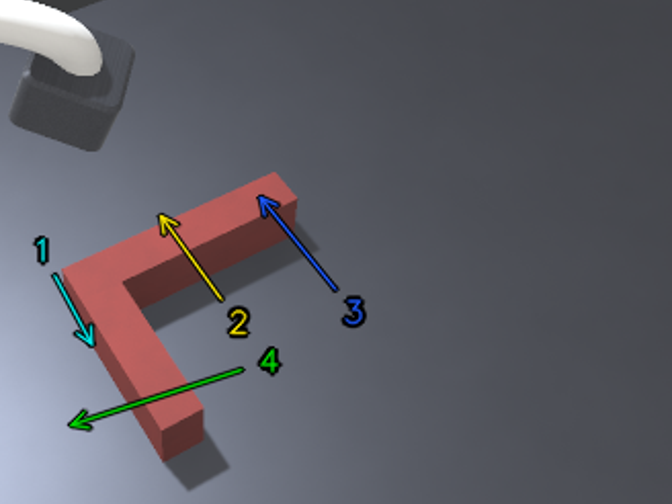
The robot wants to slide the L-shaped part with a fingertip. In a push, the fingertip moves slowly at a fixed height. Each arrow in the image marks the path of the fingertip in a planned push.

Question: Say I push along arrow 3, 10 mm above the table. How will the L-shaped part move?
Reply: It slides, and turns counterclockwise by about 20° (seen from above).
